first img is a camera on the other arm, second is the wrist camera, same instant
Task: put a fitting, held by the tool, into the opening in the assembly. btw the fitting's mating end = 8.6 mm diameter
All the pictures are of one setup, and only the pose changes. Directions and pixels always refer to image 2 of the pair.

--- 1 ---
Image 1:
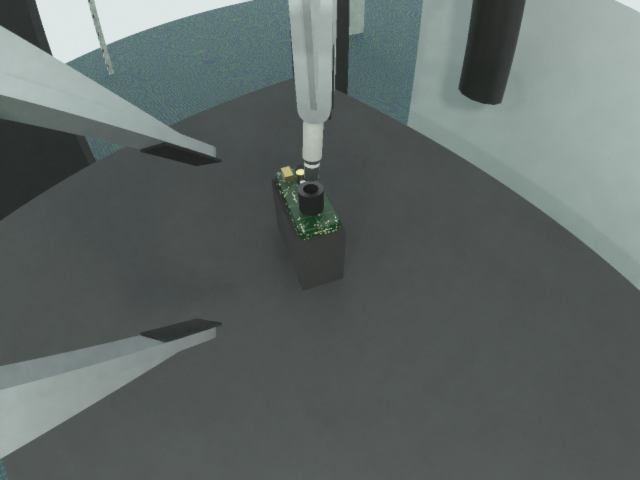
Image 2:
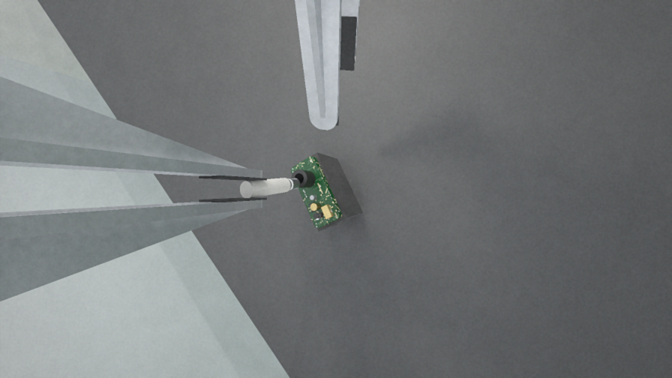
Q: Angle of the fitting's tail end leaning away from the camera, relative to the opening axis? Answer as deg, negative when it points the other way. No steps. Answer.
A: 2
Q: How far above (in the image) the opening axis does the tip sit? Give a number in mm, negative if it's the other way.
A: -4
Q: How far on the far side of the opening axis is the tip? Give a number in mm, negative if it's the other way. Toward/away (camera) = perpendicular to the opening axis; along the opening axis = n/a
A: 0

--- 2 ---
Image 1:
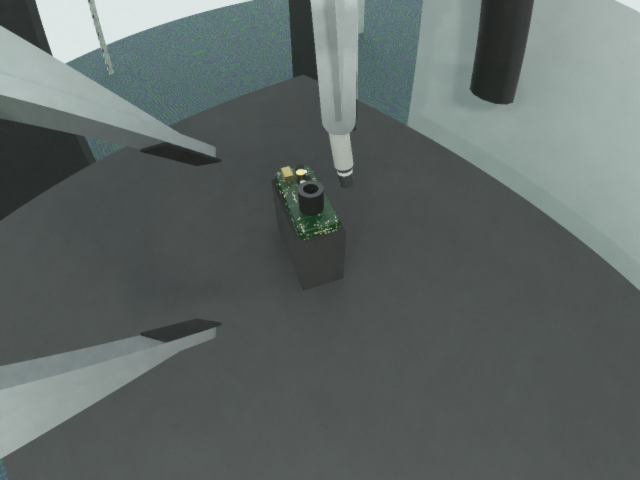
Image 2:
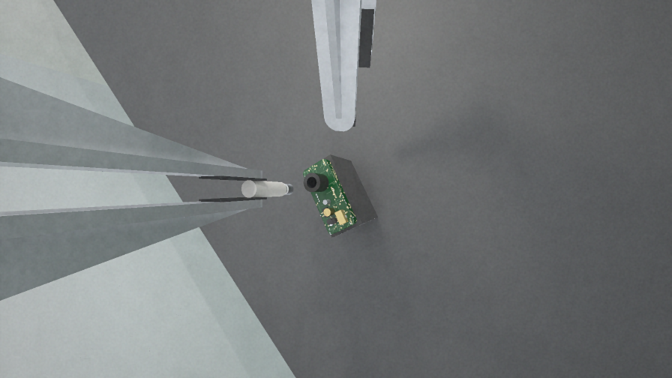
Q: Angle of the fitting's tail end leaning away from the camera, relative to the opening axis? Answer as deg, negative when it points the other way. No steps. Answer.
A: -9
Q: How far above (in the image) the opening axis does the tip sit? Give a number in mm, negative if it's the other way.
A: -6
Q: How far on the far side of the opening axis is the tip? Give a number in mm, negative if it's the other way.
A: 20

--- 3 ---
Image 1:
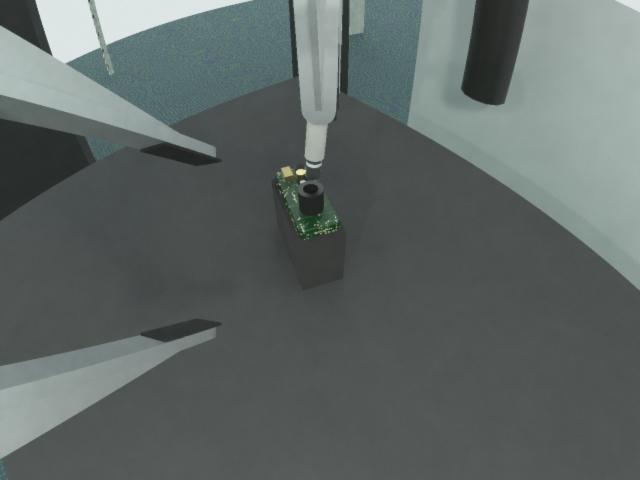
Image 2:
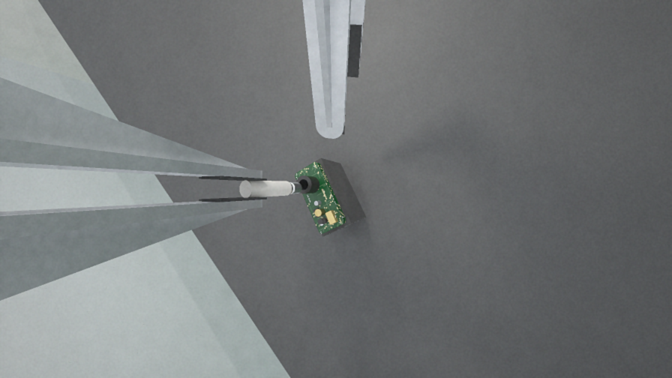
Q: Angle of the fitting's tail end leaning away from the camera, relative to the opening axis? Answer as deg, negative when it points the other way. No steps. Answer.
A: 5
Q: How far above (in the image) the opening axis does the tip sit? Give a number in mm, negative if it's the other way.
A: -3
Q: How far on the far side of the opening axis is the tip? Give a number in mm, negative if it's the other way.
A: 1

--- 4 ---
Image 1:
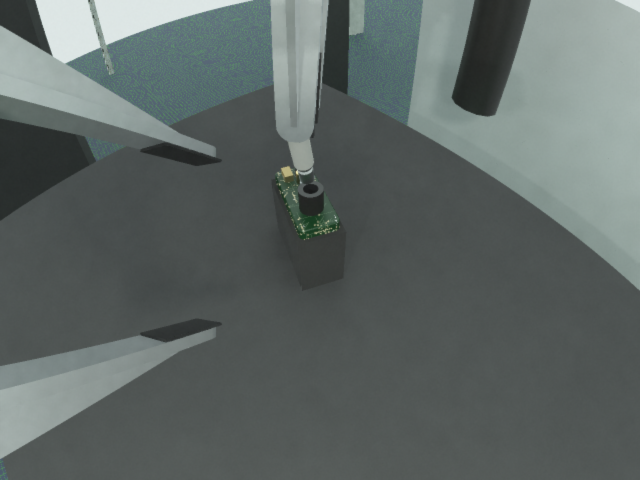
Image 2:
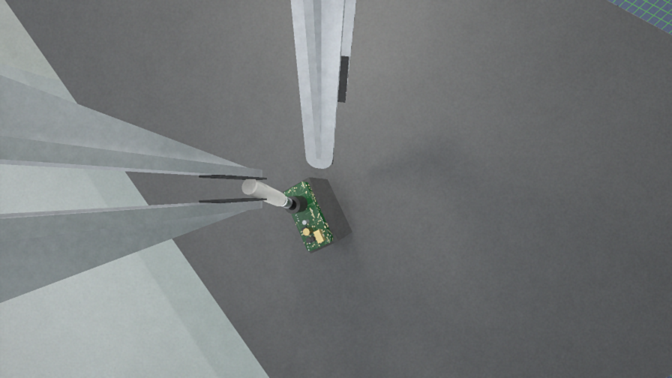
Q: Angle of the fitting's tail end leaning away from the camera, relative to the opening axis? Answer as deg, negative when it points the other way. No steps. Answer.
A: -5
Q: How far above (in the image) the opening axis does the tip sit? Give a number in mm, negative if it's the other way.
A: 2
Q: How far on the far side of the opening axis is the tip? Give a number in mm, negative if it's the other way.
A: -2

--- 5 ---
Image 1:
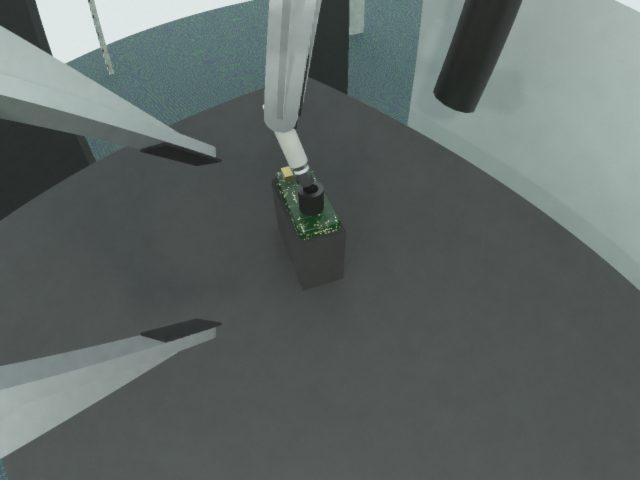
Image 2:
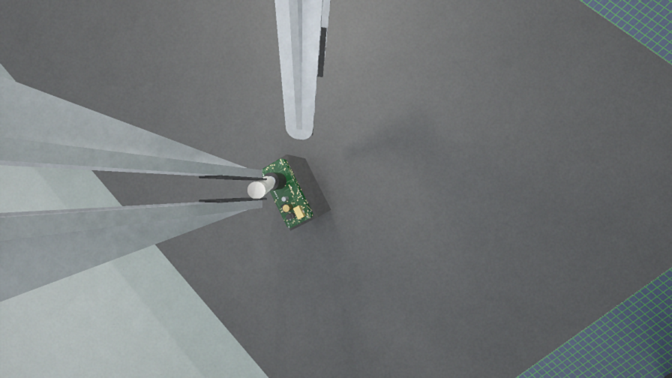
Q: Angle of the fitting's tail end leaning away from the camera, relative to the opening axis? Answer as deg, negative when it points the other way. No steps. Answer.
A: -19
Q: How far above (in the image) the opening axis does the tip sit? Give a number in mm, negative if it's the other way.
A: 0
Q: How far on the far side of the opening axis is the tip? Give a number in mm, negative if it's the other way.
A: -2
